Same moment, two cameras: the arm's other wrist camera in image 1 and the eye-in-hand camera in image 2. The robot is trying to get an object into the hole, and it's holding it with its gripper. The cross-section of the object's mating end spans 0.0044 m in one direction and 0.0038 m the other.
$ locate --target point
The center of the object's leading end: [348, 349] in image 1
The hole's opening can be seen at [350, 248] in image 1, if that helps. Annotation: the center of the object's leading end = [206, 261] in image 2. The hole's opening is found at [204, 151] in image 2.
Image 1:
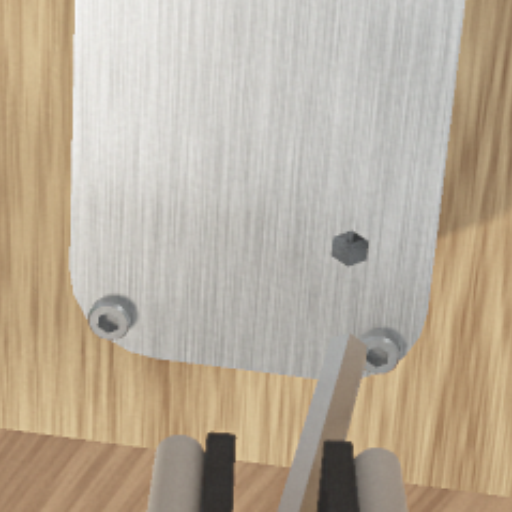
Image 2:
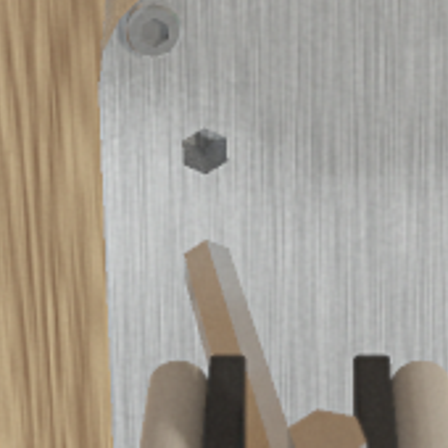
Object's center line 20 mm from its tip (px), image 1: [310, 484]
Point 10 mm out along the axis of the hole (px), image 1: [346, 295]
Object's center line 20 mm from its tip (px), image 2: [251, 413]
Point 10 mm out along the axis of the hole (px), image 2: [209, 203]
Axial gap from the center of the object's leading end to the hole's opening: 1.95 cm
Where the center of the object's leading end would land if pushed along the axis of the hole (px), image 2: [197, 150]
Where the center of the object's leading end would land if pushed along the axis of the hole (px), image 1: [355, 250]

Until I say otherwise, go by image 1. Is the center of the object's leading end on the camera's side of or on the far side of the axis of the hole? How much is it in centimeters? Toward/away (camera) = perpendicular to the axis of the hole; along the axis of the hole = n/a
Far side, 0.01 cm

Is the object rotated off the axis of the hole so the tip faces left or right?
Right

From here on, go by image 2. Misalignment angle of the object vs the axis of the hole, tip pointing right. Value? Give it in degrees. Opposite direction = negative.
-7
